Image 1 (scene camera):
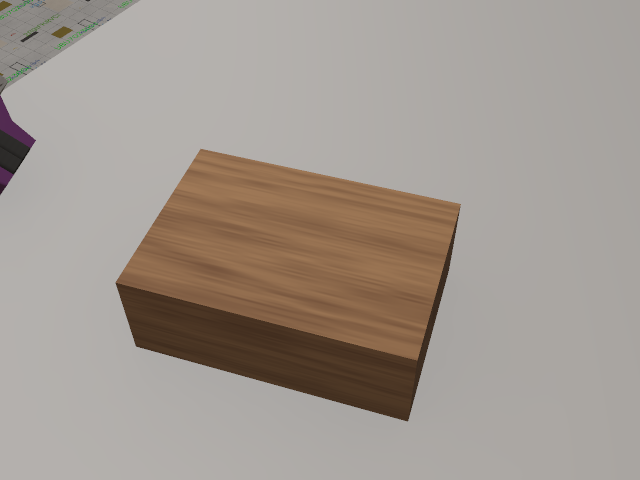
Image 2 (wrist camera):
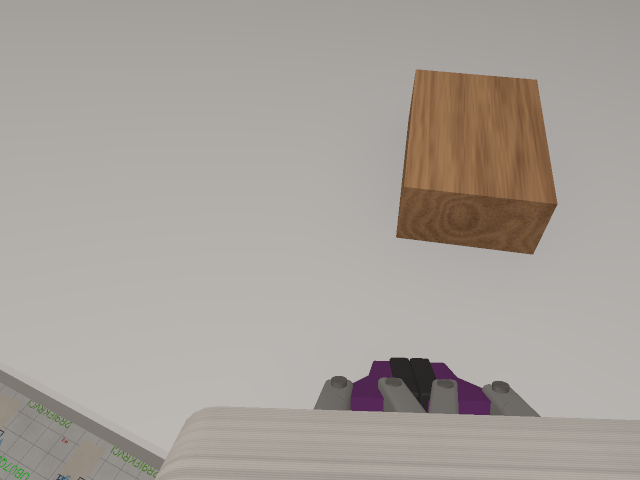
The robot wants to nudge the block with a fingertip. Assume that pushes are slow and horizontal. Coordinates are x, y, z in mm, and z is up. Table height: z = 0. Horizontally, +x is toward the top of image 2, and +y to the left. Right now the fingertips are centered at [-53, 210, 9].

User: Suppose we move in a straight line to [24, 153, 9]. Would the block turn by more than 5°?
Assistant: Yes
